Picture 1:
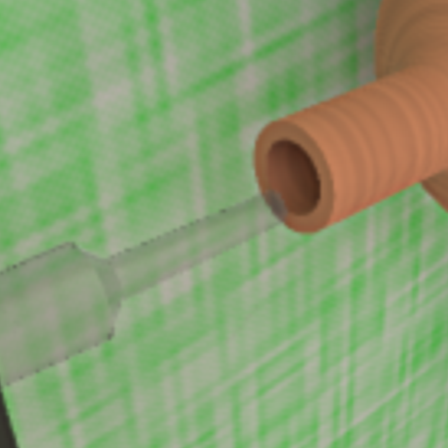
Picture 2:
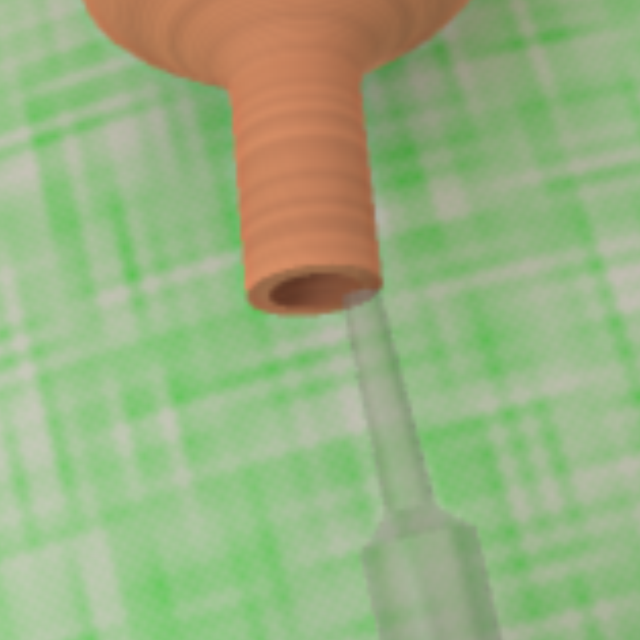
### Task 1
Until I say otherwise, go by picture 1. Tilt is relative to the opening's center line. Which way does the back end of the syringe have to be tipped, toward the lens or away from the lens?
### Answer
Toward the lens
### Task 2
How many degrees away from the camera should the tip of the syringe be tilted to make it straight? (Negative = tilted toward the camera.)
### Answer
8°
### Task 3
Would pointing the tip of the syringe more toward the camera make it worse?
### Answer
Yes
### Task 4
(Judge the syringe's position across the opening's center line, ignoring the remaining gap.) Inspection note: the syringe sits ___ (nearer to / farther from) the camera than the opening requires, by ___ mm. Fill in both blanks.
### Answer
Farther from, 4.1 mm
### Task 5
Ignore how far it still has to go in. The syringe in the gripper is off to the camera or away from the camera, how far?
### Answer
Away from the camera, 4.1 mm.
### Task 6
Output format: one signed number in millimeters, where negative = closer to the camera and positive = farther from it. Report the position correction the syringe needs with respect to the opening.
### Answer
-4.1
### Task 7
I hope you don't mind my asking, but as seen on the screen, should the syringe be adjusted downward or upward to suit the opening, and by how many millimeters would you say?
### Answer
Upward, 2.1 mm
